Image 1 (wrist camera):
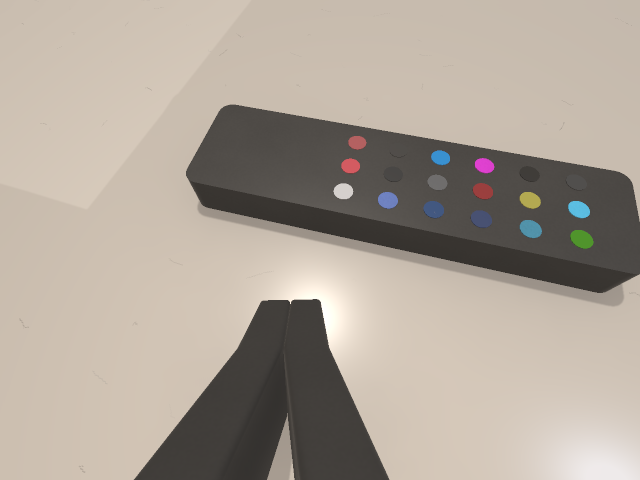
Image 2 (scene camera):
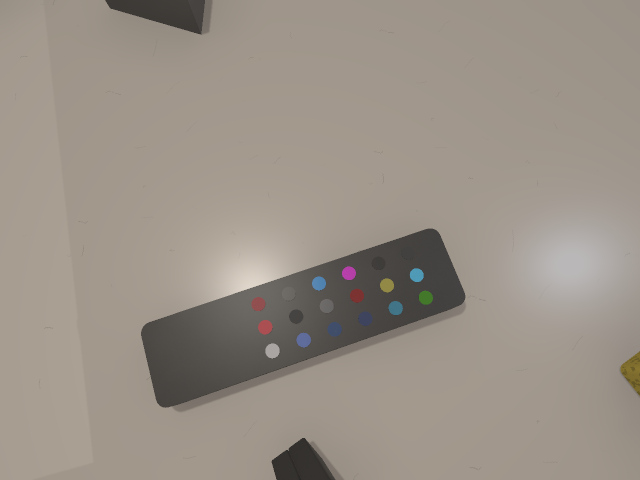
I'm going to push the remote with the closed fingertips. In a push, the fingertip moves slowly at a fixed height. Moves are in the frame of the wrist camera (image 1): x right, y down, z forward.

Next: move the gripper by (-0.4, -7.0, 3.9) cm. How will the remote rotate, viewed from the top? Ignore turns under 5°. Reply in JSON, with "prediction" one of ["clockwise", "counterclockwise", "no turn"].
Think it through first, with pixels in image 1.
The push goes from (292, 332) to (289, 139).
In image 1, it goes mostly up.
The center of mass is at (400, 190).
The push's line passes left of the center of mass.
Pushing up, left of the center of mass, turns it clockwise.
Answer: {"prediction": "clockwise"}
